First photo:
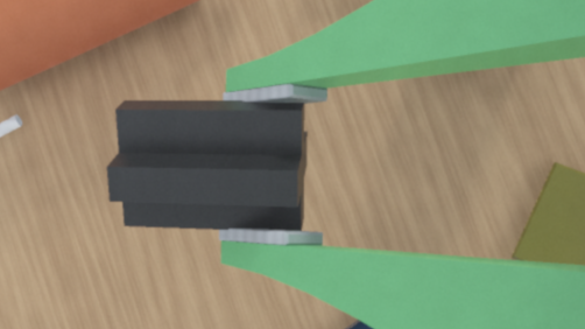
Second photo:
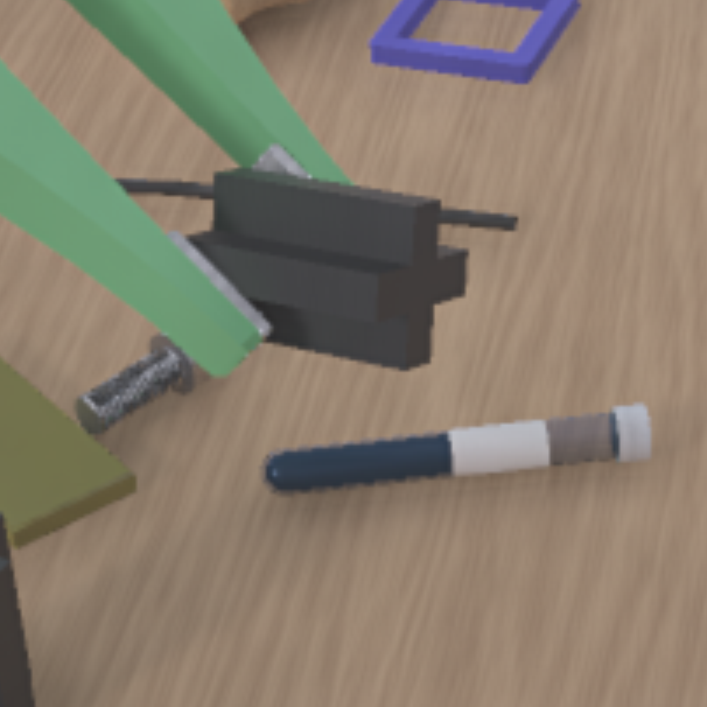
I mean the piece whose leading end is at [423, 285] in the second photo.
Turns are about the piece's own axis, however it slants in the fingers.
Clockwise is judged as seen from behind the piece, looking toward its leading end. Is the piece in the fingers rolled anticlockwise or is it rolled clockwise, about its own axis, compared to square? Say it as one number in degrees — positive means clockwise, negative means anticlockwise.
-21

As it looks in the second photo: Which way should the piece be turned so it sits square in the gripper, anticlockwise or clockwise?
Anticlockwise

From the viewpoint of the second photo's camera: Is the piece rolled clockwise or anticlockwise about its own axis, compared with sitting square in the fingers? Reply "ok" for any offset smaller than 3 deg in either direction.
Clockwise

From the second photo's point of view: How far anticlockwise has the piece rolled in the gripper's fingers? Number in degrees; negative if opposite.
-21
